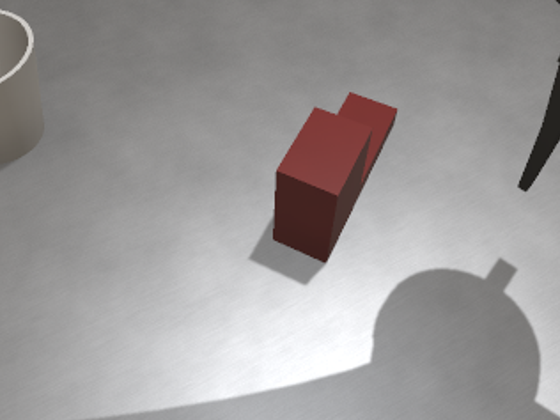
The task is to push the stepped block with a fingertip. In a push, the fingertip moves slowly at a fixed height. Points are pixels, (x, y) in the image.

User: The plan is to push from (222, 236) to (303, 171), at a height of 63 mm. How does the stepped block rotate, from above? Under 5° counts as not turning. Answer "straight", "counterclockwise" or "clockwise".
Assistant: straight
